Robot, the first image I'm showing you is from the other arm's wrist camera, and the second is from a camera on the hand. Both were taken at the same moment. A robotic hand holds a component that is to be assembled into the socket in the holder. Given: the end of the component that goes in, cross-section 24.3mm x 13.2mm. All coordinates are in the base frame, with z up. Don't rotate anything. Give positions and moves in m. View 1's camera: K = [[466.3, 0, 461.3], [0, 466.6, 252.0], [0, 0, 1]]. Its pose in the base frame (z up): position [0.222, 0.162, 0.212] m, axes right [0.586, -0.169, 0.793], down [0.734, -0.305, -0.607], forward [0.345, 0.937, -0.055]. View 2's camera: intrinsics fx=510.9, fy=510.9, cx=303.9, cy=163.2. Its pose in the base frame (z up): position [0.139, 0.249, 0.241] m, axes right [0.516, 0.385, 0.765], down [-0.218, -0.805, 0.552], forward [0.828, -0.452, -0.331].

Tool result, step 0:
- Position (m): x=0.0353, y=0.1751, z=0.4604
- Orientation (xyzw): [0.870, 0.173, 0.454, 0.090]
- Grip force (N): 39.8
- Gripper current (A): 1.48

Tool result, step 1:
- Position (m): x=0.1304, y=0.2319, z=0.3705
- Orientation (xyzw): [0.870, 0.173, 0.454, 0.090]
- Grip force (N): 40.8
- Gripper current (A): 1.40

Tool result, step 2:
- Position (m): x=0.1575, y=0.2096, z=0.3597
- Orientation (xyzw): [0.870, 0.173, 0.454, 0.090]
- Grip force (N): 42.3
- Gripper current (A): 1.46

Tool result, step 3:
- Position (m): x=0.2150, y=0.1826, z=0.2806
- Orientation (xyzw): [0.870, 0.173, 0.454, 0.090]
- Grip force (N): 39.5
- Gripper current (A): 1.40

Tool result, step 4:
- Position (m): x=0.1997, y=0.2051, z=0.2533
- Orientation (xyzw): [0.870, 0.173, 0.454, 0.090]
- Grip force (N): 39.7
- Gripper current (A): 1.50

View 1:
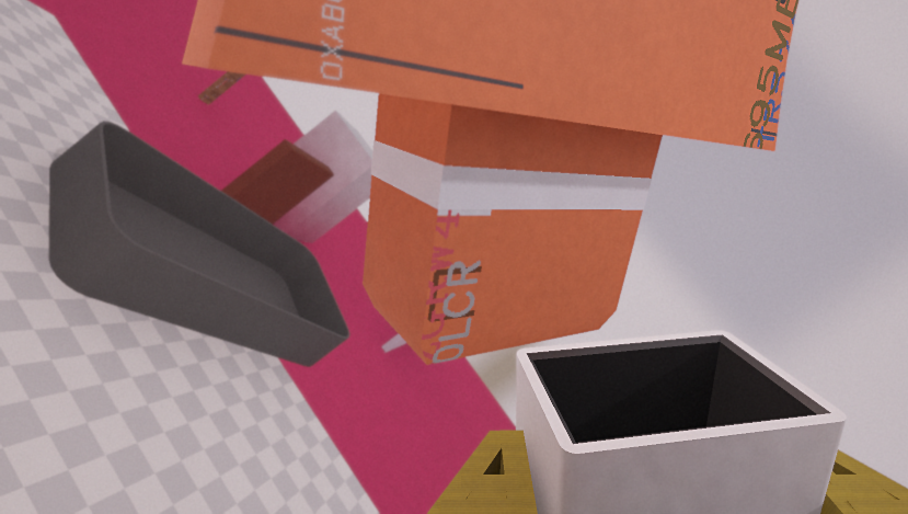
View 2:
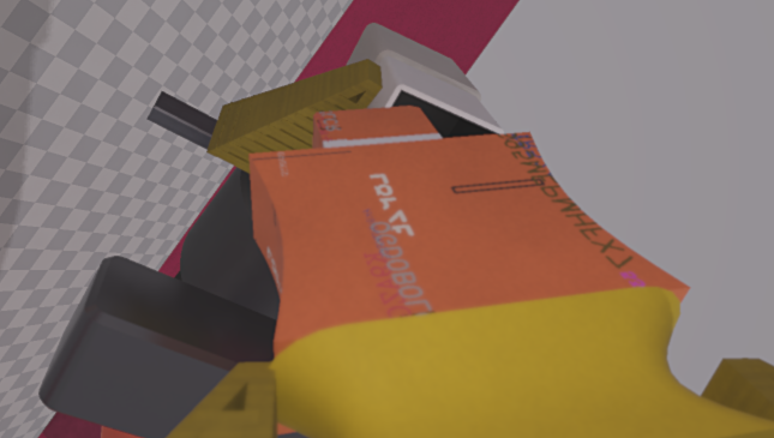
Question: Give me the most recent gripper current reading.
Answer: 1.50 A
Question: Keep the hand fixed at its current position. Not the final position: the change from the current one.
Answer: x=0.0000, y=0.0000, z=0.0000
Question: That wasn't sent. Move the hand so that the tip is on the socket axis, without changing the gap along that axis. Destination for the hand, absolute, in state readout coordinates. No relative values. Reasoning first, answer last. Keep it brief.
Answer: Now at x=0.1997, y=0.2051, z=0.2533
Move by x=0.0123, y=0.0001, z=0.0177
x: 0.1997 + 0.0123 = 0.2120
y: 0.2051 + 0.0001 = 0.2052
z: 0.2533 + 0.0177 = 0.2710
Answer: x=0.2120, y=0.2052, z=0.2710
